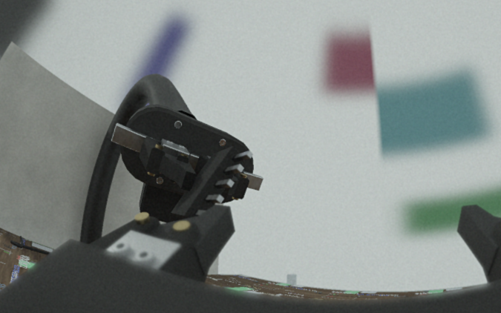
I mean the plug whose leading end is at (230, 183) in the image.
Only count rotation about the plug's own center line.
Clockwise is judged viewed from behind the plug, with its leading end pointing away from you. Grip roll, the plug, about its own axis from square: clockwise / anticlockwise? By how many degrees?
anticlockwise, 25°

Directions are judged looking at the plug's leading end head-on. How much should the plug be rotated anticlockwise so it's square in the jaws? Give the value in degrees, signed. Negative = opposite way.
+25

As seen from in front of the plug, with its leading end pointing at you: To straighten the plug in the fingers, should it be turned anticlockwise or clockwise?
anticlockwise

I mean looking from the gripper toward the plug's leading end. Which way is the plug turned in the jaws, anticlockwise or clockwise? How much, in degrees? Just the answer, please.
anticlockwise, 25°
